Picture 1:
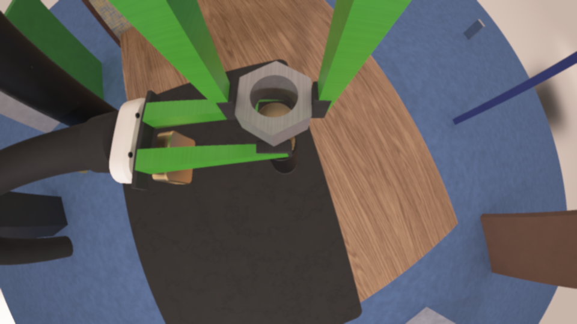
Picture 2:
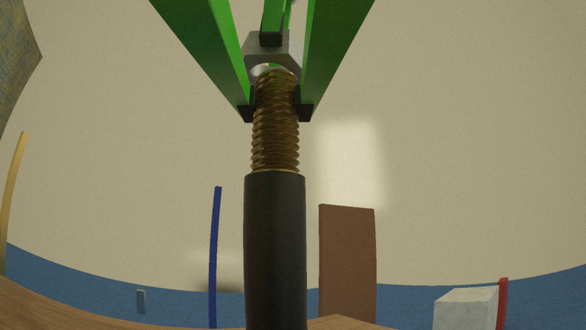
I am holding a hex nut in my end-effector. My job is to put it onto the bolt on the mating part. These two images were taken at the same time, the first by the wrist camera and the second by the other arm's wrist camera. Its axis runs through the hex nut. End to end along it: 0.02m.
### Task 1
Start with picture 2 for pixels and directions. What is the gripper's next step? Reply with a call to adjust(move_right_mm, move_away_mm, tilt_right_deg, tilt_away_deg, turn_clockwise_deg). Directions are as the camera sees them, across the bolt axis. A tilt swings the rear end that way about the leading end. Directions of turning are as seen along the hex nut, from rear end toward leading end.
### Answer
adjust(4.0, -1.0, -1, -2, 0)
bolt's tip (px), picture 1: [274, 119]
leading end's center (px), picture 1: [275, 110]
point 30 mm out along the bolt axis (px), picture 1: [269, 95]
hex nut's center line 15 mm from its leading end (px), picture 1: [274, 99]
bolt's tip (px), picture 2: [277, 80]
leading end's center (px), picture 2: [270, 77]
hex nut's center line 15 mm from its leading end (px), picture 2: [271, 59]
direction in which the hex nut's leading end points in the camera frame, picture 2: [-0.01, 0.96, -0.29]
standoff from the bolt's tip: 2.9 mm
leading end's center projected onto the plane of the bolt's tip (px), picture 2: [269, 81]
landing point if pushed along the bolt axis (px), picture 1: [276, 112]
